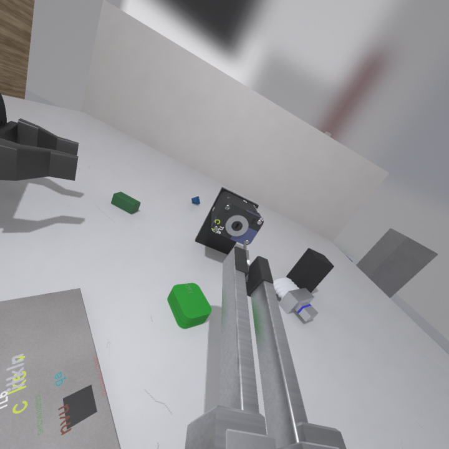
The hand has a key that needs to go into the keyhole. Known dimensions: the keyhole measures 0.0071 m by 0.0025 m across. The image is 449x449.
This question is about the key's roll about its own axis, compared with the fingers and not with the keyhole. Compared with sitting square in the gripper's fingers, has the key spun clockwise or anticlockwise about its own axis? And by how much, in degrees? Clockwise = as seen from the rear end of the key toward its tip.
Hard to tell from this view: somewhere between 18 degrees anticlockwise and 63 degrees anticlockwise. A closer look or another angle would help.
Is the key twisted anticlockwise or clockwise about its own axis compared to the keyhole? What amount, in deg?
Hard to tell from this view: probably between 8 degrees anticlockwise and 53 degrees anticlockwise. A closer look or another angle would help.
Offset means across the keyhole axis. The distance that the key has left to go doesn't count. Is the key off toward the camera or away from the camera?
toward the camera
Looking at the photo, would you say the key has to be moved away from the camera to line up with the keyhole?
Yes
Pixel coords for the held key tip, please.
(244, 242)
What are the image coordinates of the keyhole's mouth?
(236, 226)
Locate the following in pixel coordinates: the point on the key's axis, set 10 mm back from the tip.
(244, 247)
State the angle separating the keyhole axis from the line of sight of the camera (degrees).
27 degrees
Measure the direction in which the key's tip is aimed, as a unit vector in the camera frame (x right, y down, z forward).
[0.08, -0.35, 0.93]
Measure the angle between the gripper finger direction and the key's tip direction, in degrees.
13 degrees
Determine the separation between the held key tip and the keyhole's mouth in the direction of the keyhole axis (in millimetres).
41 mm
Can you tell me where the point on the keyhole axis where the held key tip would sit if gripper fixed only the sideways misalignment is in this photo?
(242, 245)
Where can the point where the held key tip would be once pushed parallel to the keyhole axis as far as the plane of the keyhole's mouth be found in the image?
(238, 223)
